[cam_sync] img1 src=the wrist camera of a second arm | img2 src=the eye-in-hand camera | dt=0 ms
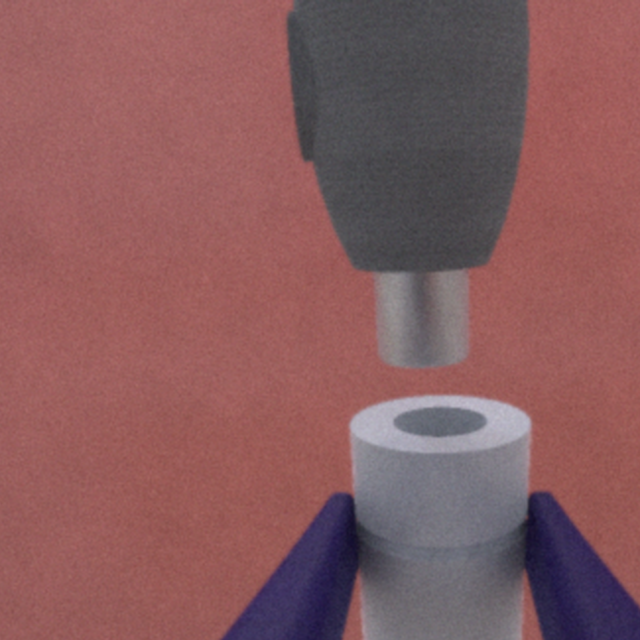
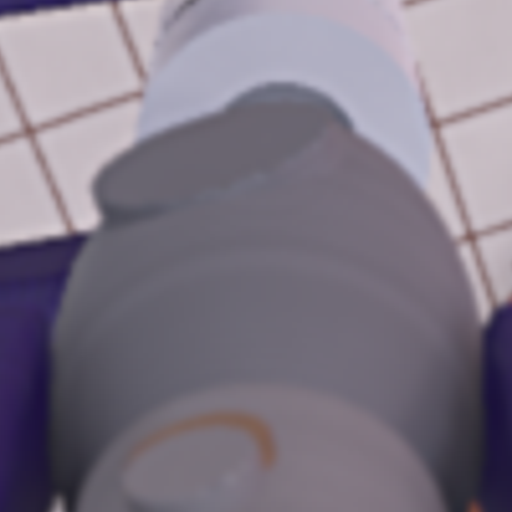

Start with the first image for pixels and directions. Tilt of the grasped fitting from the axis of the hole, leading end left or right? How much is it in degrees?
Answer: Right, 1°

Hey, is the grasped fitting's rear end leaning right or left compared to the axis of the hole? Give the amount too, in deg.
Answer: Left, 1°

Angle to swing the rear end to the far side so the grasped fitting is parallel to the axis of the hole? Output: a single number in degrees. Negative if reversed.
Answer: +1
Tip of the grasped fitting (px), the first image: [424, 356]
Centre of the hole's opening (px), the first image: [440, 420]
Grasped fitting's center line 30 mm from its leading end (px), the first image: [412, 60]
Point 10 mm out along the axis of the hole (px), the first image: [439, 338]
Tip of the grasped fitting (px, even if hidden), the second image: [278, 172]
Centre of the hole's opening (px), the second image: [282, 156]
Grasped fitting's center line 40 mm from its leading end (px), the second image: [265, 456]
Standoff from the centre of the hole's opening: 7.9 mm
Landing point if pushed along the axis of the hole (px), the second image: [278, 133]
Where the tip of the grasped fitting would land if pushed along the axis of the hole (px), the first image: [425, 421]
